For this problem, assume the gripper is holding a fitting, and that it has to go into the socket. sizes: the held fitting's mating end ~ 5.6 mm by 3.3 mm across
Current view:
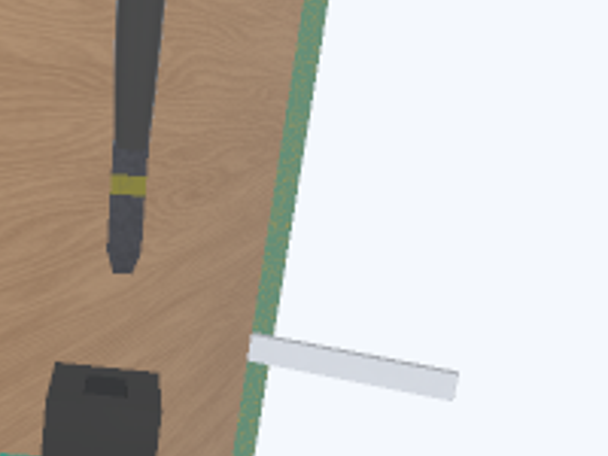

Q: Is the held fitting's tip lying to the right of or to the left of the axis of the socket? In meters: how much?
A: 0.000 m
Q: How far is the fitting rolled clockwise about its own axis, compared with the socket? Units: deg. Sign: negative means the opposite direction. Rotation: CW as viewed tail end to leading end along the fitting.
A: 0
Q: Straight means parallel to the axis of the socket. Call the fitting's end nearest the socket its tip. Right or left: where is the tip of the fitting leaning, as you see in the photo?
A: right
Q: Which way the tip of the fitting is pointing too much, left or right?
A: It points too much to the right.
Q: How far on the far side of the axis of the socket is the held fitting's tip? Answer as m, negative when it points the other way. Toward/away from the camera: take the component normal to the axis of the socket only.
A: +0.002
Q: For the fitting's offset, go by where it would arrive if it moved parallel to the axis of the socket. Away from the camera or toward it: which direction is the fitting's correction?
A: Toward the camera.
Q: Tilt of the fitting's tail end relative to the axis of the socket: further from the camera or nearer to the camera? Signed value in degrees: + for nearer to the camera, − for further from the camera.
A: 0
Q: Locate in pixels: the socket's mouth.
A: x=105, y=385
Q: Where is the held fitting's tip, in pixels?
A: x=122, y=270
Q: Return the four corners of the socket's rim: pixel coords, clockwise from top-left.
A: x=86, y=374, x=126, y=378, x=125, y=397, x=84, y=393
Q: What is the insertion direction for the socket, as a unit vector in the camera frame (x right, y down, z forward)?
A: [-0.11, 0.93, 0.34]
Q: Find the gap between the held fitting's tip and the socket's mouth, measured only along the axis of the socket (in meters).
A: 0.011 m
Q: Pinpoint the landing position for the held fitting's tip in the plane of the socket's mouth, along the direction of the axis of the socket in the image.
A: x=110, y=380
